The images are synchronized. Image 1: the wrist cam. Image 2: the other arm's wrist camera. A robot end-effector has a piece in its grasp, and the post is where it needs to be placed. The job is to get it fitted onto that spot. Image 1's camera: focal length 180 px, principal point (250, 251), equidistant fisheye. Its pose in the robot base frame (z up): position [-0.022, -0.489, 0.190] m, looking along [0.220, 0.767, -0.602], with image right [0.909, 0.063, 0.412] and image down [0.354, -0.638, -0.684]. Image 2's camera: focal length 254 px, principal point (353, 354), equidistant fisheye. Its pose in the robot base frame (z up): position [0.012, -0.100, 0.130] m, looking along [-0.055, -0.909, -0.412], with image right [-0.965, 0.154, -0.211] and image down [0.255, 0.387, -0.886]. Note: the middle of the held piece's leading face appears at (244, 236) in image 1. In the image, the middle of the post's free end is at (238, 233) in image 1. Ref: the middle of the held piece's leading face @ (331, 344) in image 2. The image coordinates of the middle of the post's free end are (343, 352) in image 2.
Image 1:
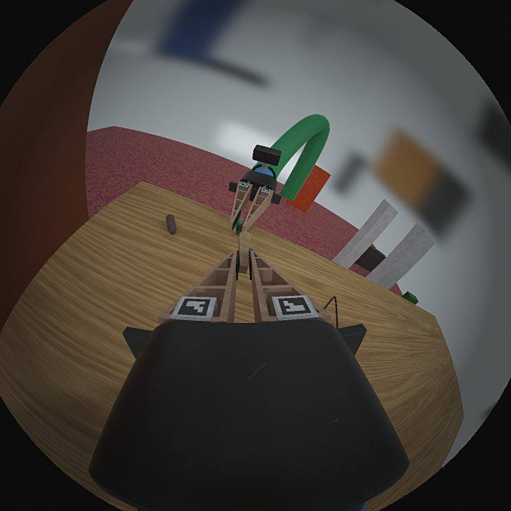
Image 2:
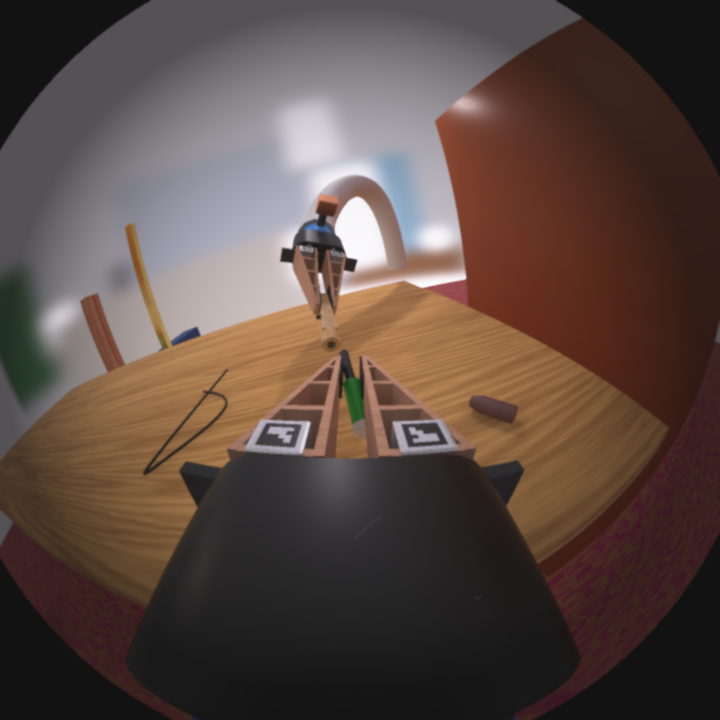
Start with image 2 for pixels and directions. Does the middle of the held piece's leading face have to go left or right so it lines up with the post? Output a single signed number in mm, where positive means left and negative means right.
-8.2
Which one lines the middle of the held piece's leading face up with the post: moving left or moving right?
Right
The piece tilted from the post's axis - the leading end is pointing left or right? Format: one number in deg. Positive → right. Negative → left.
-1.2
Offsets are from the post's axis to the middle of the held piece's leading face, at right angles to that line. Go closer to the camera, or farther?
Farther.
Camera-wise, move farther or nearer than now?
Farther
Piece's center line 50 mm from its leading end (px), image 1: (243, 251)
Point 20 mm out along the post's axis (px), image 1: (237, 238)
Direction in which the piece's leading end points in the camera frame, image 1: [-0.02, -0.41, 0.91]
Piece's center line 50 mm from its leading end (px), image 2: (326, 314)
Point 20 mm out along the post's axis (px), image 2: (340, 338)
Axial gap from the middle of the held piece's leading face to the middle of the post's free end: 10.1 mm
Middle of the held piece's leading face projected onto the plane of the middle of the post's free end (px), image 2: (333, 352)
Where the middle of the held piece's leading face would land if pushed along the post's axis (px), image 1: (244, 233)
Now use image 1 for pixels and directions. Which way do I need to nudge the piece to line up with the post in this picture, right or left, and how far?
Left, 8.6 mm
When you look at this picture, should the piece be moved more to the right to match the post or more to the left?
left
